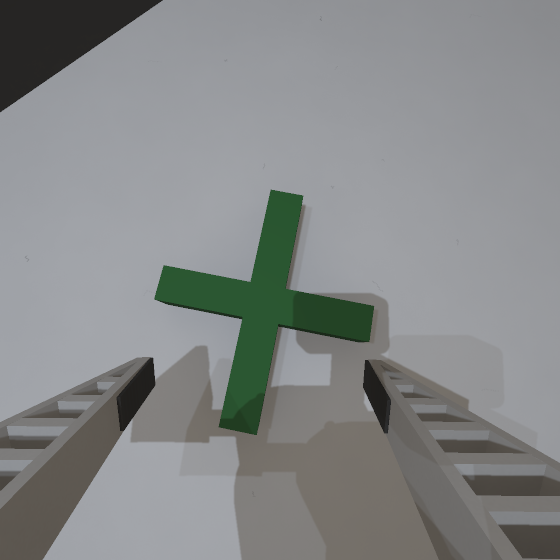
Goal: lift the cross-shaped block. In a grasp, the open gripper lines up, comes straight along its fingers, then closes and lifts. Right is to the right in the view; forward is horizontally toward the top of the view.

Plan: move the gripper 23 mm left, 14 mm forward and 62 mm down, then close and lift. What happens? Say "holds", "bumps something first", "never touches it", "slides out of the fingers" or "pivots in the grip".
holds

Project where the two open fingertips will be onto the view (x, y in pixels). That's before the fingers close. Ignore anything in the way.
[156, 339] and [295, 341]

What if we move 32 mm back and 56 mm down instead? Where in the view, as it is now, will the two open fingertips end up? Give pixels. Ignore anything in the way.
[188, 425] and [339, 426]

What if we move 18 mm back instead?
[150, 420] and [366, 423]
